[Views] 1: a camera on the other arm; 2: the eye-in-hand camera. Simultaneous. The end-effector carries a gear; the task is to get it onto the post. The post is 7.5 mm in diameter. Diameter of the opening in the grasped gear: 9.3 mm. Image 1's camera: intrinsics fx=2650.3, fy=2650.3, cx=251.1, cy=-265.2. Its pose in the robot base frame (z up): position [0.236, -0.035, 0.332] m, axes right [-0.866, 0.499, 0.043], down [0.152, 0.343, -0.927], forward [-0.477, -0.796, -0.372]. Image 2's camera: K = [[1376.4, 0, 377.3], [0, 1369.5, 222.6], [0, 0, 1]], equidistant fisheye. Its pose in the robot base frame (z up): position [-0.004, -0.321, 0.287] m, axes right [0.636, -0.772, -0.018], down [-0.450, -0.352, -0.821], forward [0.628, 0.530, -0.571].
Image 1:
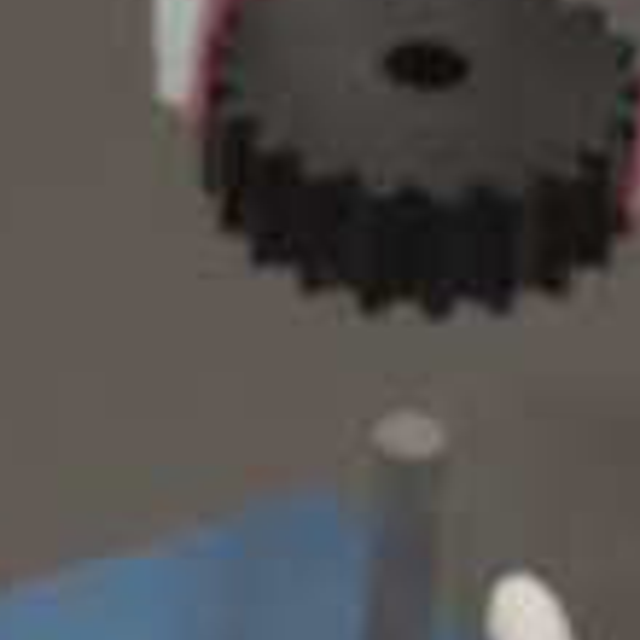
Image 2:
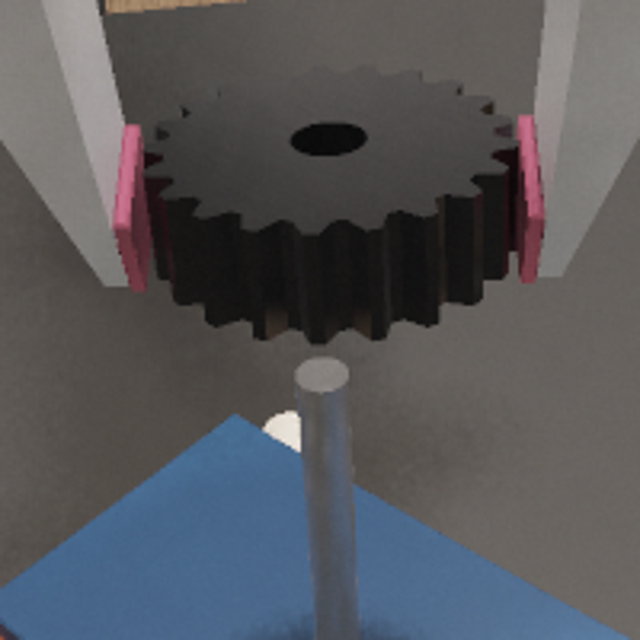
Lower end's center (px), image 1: [417, 181]
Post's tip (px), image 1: [411, 435]
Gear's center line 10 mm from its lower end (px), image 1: [423, 101]
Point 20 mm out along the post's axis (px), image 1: [423, 272]
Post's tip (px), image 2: [322, 374]
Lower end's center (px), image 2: [335, 241]
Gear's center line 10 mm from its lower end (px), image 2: [330, 170]
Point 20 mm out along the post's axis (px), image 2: [315, 259]
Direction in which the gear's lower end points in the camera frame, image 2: [0.04, 0.87, 0.50]
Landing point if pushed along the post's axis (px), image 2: [342, 401]
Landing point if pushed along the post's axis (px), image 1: [400, 398]
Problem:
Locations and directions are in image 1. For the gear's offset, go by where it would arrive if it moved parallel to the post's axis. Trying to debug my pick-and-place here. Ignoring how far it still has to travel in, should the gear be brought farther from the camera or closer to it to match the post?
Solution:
Closer
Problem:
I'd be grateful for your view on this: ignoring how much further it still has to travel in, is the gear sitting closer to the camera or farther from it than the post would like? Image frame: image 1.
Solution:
farther
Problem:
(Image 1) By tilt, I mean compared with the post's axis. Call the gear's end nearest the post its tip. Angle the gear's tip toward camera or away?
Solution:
toward
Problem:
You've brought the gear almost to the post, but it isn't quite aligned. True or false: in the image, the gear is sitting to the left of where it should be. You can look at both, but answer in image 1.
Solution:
True
